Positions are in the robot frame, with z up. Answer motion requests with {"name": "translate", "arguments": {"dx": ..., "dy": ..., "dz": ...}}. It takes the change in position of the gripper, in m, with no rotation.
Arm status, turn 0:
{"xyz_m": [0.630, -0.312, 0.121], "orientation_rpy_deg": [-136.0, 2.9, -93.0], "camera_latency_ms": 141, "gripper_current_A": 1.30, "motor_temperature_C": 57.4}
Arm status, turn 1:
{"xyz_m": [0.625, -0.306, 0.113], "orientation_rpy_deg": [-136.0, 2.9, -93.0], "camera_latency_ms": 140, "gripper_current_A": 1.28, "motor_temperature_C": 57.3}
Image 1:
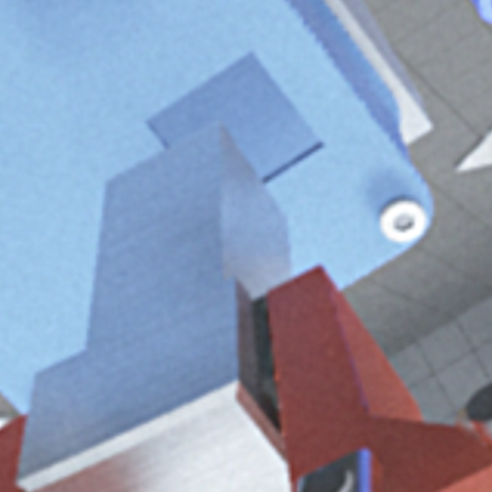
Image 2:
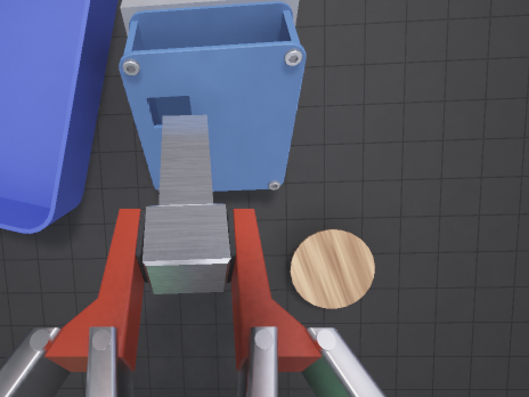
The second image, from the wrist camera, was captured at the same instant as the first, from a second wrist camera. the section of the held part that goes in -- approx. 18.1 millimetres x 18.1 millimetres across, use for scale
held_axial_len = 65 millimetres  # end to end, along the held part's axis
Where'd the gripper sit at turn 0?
[0.630, -0.312, 0.121]
